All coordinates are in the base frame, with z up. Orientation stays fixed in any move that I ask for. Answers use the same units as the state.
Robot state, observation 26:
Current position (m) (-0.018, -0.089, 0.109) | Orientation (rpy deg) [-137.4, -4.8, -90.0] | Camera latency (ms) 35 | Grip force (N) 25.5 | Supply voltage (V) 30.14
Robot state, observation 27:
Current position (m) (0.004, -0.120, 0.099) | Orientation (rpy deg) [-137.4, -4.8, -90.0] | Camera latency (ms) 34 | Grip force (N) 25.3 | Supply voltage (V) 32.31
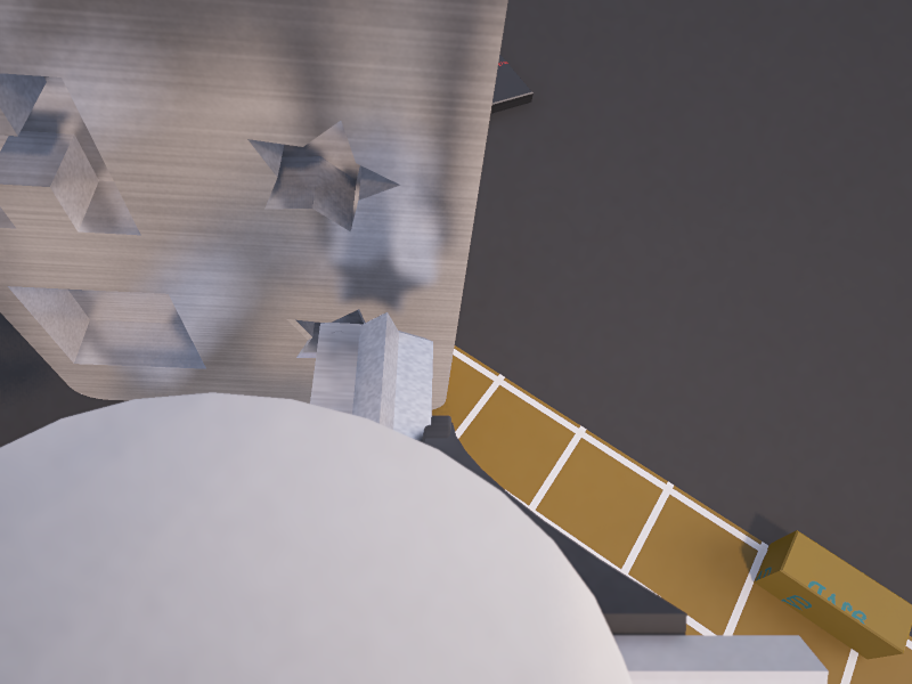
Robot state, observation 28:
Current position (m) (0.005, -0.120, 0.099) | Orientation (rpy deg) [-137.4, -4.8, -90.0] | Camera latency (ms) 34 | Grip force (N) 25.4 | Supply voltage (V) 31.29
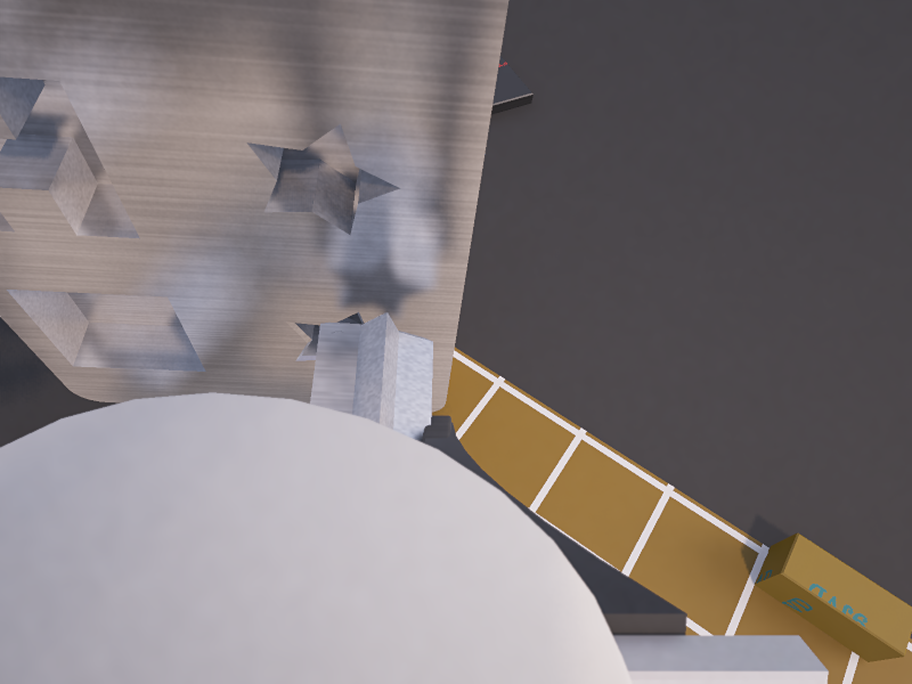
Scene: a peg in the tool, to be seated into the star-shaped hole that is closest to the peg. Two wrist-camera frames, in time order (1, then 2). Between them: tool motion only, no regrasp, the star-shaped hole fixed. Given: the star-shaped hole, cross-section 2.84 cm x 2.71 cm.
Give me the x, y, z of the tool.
(0.005, -0.120, 0.099)
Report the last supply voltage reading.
31.29 V
